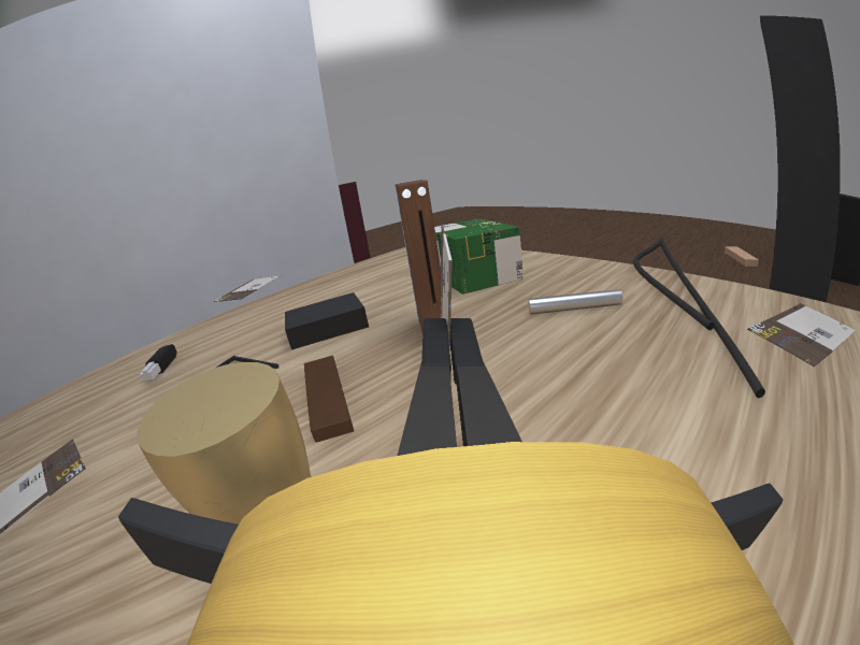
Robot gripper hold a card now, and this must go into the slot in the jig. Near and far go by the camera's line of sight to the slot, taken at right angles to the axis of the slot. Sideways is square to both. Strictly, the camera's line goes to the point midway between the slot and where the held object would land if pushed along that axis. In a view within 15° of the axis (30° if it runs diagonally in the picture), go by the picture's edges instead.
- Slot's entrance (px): [427, 258]
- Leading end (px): [441, 273]
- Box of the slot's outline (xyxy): [418, 211, 436, 303]
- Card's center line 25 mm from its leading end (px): [443, 286]
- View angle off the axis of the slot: 14 degrees
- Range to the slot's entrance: 21.1 cm
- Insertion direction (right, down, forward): [-0.12, -0.38, 0.92]
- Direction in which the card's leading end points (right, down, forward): [0.00, -0.38, 0.92]
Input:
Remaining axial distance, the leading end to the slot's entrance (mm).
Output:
Can't tell exactly when looking along the axis: roughly 0 to 19 mm. A side view would settle it.
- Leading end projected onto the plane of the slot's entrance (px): [440, 270]
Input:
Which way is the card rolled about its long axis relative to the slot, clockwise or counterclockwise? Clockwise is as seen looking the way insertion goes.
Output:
Clockwise
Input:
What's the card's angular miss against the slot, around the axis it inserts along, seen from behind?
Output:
9 degrees clockwise
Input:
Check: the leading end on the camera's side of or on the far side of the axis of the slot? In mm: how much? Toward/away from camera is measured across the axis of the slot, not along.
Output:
9.8 mm to the far side
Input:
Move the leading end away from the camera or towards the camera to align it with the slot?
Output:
Towards
